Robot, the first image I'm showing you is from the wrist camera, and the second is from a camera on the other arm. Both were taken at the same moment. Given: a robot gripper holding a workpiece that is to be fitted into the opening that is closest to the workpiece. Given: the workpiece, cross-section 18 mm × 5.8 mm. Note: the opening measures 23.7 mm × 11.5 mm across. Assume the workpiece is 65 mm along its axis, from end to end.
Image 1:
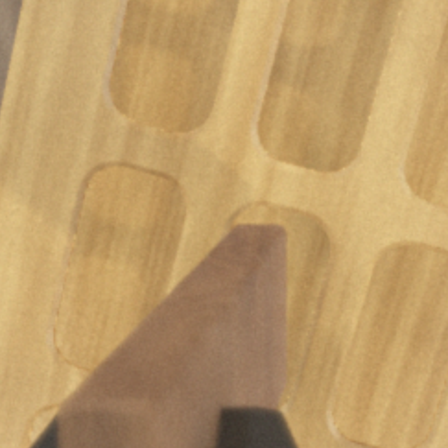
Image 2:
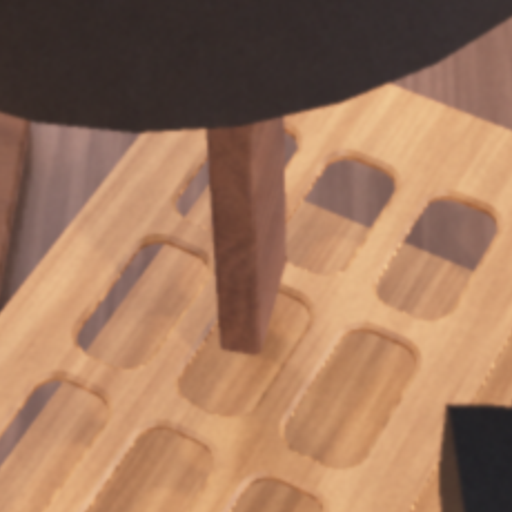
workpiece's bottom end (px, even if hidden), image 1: [260, 307]
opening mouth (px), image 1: [260, 314]
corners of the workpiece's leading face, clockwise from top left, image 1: [237, 227], [282, 228], [281, 384], [238, 383]
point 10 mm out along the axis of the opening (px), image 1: [254, 336]
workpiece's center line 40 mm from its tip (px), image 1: [190, 420]
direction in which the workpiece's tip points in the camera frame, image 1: [0.13, -0.26, 0.96]
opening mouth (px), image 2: [245, 345]
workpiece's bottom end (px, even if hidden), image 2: [253, 304]
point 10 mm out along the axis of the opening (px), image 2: [248, 301]
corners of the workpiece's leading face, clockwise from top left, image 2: [250, 256], [283, 261], [257, 354], [223, 349]
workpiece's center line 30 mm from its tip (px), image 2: [247, 152]
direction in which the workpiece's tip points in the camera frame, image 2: [0.09, 0.62, 0.78]
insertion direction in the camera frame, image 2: [0.01, 0.60, 0.80]
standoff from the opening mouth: 7 mm
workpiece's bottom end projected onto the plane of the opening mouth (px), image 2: [251, 333]
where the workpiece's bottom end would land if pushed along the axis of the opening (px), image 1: [263, 294]

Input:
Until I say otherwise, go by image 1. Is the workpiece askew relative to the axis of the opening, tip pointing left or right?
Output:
right

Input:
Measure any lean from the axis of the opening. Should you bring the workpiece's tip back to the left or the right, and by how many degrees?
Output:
The left, 4°

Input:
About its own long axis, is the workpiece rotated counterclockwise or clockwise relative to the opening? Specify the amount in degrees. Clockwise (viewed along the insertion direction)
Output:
counterclockwise, 15 deg

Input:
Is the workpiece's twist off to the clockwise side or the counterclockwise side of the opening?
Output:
counterclockwise

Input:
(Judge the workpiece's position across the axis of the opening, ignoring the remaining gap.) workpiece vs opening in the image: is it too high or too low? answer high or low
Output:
high
